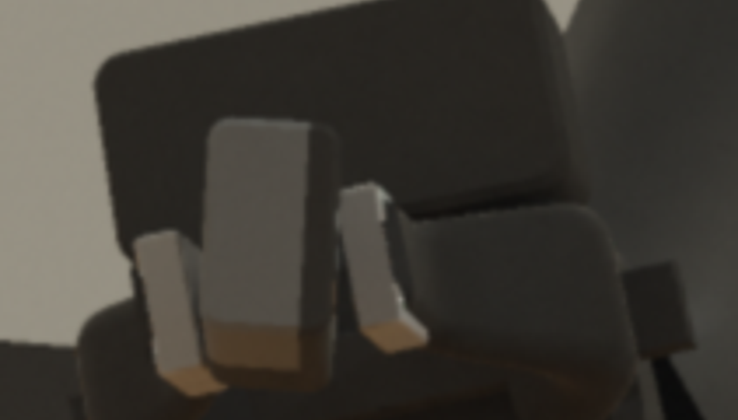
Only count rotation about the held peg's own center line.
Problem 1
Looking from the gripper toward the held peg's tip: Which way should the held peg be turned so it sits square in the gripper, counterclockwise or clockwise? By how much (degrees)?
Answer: clockwise, 15 deg
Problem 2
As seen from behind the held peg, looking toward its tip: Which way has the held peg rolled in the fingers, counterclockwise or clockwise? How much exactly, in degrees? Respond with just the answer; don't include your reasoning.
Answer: counterclockwise, 15 deg
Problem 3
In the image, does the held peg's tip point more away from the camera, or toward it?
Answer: toward
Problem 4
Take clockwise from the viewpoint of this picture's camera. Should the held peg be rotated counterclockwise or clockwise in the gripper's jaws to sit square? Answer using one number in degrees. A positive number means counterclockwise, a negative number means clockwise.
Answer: 15
